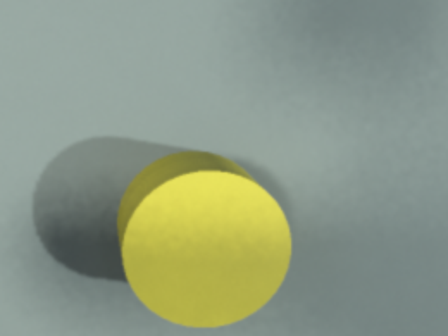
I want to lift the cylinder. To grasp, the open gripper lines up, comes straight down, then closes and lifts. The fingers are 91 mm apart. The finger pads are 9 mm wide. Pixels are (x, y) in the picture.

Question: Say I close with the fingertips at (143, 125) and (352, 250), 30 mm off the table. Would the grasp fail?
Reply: Yes
